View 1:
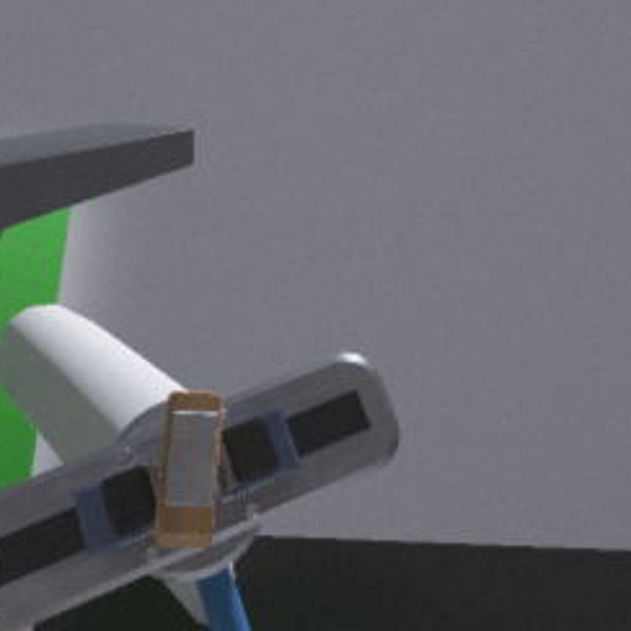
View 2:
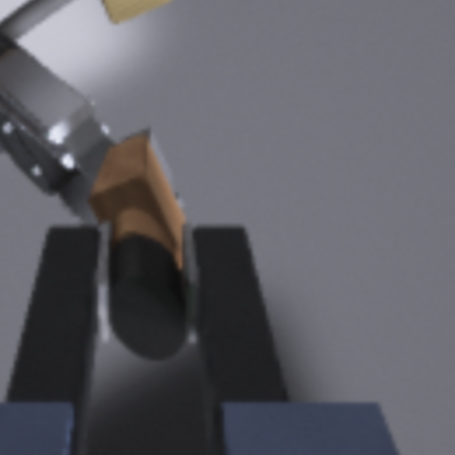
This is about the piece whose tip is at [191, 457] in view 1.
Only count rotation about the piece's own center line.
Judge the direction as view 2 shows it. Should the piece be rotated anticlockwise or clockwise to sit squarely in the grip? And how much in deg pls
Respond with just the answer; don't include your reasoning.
24° clockwise
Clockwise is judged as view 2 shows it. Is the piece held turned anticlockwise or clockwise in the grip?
anticlockwise
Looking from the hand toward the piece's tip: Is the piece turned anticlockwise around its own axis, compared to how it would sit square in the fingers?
yes
